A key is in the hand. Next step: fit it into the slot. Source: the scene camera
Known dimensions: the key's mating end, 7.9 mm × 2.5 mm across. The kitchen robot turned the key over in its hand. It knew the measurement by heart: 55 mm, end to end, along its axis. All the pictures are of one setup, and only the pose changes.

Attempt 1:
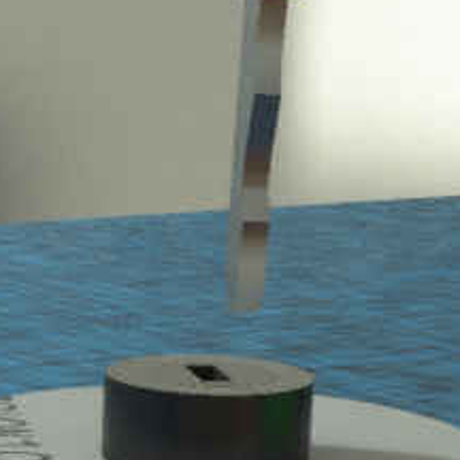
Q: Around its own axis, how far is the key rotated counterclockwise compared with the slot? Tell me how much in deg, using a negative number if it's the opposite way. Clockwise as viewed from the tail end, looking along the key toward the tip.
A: -3
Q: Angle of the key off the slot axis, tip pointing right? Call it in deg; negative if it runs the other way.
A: -2
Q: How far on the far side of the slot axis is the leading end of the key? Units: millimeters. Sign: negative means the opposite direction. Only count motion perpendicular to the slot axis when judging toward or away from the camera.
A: -10.8

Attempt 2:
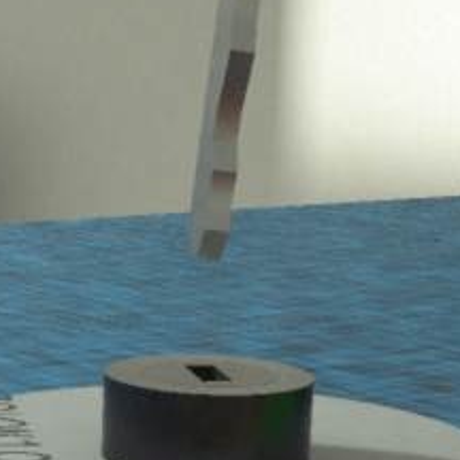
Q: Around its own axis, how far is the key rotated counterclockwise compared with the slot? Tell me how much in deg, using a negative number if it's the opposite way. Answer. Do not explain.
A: 0
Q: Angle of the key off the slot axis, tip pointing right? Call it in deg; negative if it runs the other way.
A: -5
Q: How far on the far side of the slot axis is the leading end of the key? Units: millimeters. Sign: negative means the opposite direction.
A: 1.4

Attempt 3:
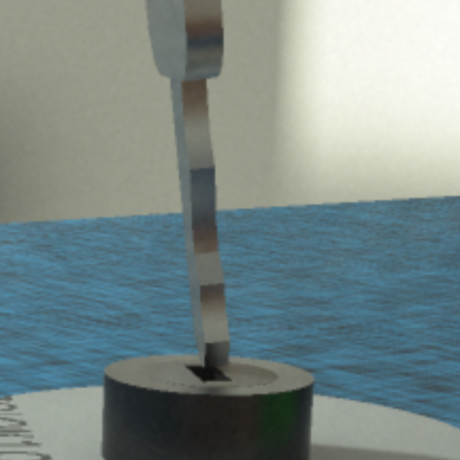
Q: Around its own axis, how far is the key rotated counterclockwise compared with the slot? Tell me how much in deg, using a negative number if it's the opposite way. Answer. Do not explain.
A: -4
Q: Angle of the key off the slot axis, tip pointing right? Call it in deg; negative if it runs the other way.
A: 8
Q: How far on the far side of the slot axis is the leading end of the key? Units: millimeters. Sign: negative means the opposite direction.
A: 3.4

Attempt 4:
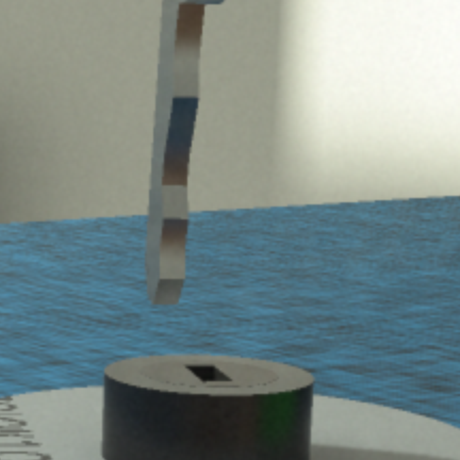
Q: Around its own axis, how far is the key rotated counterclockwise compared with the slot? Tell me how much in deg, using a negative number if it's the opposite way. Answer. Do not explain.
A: 0
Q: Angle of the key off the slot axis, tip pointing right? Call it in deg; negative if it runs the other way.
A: -2
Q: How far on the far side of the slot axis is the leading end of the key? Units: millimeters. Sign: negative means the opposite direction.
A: -3.7

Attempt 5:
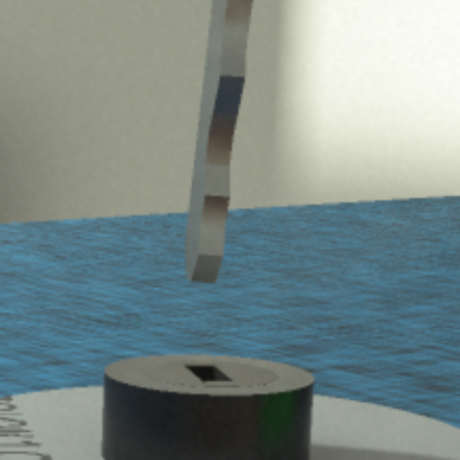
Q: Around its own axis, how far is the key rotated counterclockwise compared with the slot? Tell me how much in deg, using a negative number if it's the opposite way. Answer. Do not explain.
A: -2
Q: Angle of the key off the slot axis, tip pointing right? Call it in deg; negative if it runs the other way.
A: -4
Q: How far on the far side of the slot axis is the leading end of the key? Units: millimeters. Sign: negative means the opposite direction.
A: 1.1
